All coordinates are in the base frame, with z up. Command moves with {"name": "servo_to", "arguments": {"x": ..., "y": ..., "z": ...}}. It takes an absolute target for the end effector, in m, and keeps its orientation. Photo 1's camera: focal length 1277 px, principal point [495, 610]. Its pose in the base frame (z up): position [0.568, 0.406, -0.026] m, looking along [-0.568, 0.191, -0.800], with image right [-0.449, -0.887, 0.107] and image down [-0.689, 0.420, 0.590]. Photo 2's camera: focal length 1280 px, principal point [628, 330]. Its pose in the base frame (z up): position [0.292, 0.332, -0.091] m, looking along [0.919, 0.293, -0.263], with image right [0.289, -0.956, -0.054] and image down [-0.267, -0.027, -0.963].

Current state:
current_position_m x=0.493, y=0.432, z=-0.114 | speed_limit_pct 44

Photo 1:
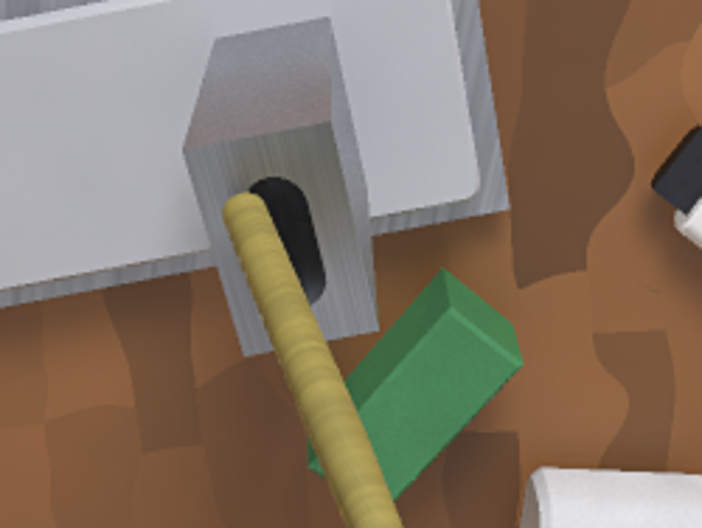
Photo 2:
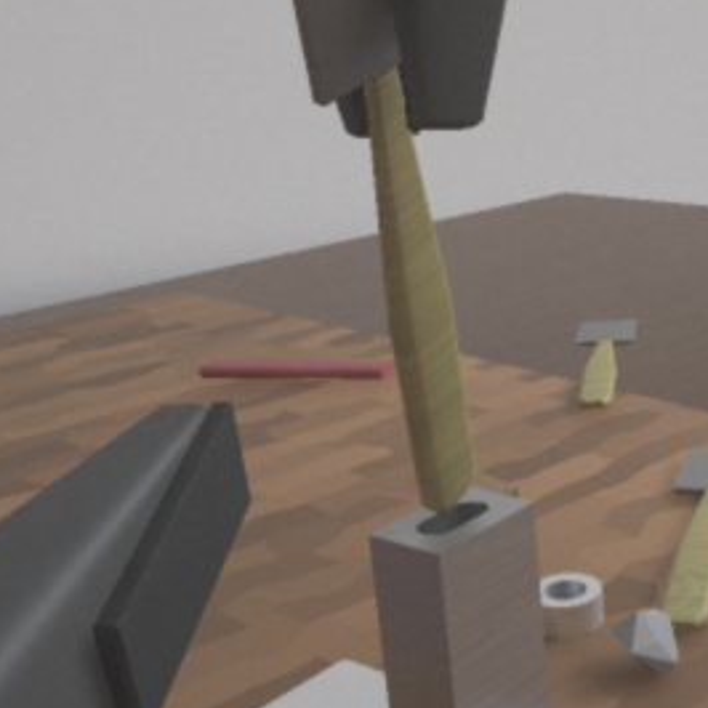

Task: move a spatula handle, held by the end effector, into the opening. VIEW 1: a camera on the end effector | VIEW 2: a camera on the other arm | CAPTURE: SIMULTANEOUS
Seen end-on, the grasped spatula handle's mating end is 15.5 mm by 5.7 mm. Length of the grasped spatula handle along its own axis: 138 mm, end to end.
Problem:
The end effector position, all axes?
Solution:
x=0.493, y=0.432, z=-0.114
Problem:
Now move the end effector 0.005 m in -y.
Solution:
{"name": "servo_to", "arguments": {"x": 0.493, "y": 0.427, "z": -0.114}}
